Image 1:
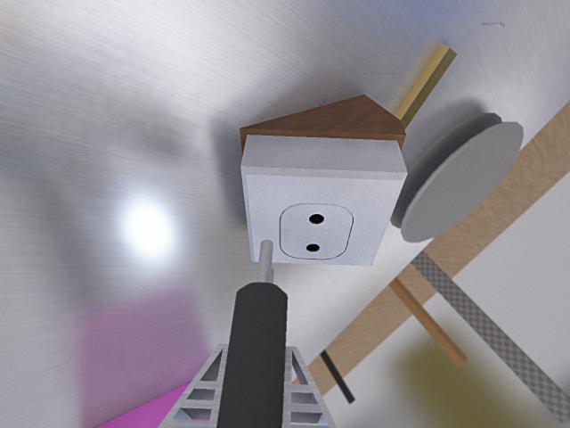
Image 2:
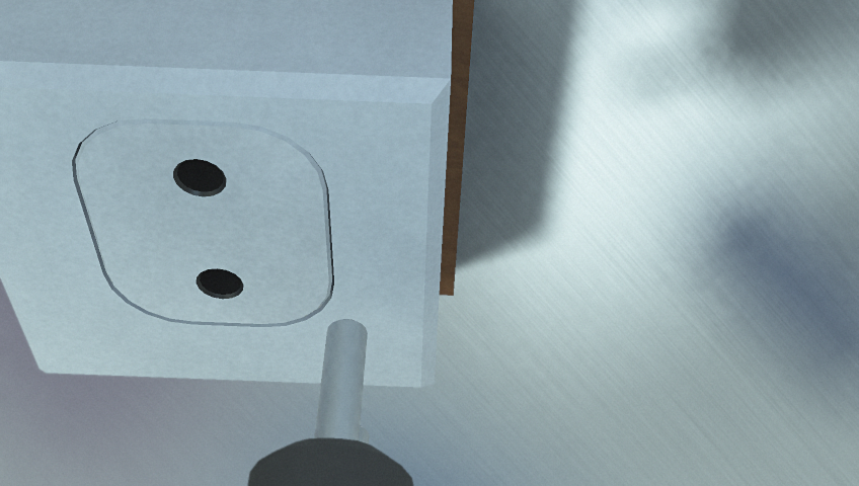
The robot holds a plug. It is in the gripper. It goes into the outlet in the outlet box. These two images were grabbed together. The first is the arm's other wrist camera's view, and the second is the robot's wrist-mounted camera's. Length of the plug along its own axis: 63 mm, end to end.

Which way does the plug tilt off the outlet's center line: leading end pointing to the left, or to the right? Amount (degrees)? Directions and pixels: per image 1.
0°
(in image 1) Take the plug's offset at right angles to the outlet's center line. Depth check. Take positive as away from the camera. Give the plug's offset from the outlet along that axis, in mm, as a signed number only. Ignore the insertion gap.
-6.5
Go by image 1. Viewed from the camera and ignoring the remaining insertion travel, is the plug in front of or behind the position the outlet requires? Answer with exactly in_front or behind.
in_front
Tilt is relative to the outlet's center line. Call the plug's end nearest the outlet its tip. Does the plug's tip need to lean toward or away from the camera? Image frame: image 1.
It needs to lean away from the camera.
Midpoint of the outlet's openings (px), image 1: (314, 234)
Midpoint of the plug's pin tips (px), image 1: (268, 256)
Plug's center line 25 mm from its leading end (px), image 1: (261, 323)
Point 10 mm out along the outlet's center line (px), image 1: (315, 254)
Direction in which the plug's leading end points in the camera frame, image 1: [0.03, -0.79, 0.62]
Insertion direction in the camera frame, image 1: [0.03, -0.74, 0.67]
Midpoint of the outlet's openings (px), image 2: (210, 234)
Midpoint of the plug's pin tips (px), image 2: (349, 383)
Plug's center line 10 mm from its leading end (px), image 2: (342, 456)
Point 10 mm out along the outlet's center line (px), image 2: (195, 298)
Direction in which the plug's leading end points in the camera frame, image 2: [0.02, -0.70, 0.71]
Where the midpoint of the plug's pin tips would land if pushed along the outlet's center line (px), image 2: (359, 273)
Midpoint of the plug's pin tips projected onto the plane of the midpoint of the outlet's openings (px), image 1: (271, 222)
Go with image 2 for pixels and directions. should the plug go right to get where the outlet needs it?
no
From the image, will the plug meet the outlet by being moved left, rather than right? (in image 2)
Yes
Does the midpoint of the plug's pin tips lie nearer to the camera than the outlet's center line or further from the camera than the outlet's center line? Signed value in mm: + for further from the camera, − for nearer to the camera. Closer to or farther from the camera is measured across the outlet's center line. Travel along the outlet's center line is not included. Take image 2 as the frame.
3.1
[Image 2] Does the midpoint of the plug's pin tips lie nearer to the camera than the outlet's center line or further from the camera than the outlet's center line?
Further
